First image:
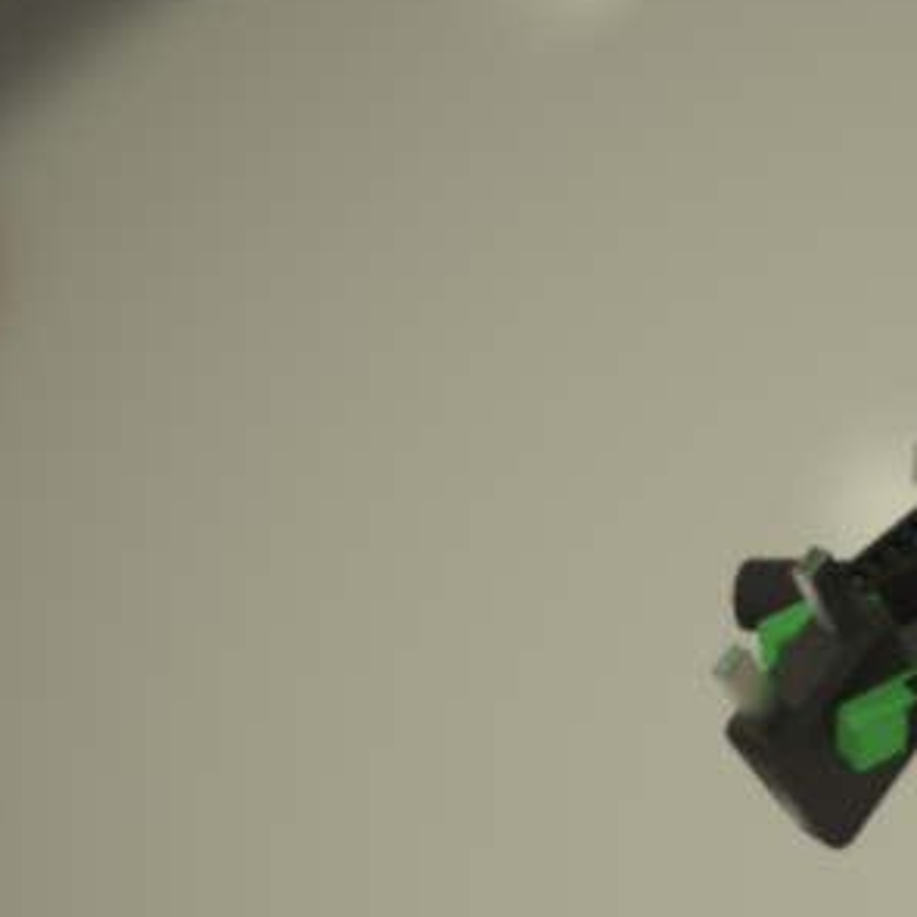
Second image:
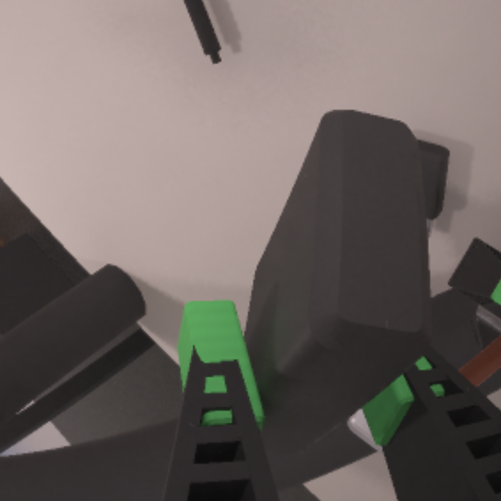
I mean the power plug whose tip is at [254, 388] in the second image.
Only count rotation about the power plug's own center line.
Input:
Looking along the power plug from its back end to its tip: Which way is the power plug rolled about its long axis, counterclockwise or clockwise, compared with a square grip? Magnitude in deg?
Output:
Clockwise, 16.5°
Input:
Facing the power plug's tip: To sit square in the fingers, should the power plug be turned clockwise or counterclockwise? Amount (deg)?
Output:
Clockwise, 16.5°
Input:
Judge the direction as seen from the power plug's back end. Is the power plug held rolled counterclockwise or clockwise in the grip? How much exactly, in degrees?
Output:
Clockwise, 16.5°
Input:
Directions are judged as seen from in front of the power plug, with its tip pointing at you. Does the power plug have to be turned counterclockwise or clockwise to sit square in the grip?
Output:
Clockwise
